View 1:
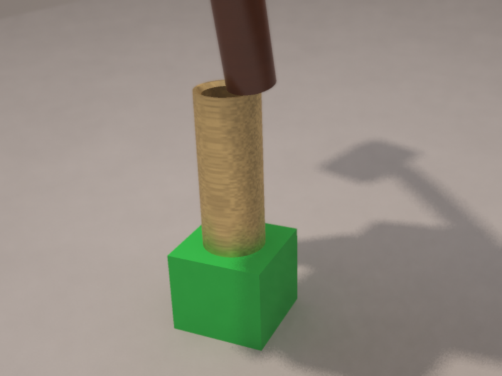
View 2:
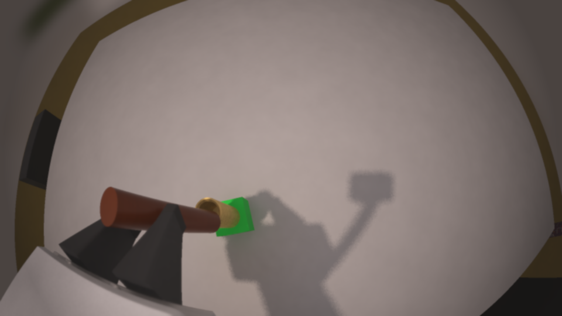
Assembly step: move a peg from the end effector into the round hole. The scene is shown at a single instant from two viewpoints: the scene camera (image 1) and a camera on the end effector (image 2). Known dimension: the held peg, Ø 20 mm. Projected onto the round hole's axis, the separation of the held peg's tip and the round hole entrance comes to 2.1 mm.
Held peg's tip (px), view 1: (251, 83)
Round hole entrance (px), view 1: (226, 88)
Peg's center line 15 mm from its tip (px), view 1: (245, 47)
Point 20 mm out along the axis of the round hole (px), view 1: (224, 37)
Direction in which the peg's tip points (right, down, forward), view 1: [0.15, 0.83, 0.54]
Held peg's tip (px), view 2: (210, 222)
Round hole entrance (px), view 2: (207, 212)
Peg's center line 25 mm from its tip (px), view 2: (193, 220)
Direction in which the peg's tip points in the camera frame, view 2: [0.23, 0.32, 0.92]
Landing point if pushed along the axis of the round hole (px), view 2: (211, 222)
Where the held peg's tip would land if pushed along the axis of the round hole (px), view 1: (251, 89)

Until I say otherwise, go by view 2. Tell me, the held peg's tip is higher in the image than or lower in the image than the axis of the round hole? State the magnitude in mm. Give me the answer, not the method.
8.2 mm lower

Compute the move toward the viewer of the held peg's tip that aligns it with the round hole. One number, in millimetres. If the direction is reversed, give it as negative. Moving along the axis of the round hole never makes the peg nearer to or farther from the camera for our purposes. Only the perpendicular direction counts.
-5.4

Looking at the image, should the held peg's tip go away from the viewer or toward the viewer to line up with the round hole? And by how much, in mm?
5.4 mm away

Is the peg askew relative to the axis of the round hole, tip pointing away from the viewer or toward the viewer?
Toward

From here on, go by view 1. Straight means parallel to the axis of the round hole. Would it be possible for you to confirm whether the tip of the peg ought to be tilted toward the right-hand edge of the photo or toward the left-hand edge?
It ought to be tilted toward the left-hand edge.

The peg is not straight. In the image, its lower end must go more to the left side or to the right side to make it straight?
left
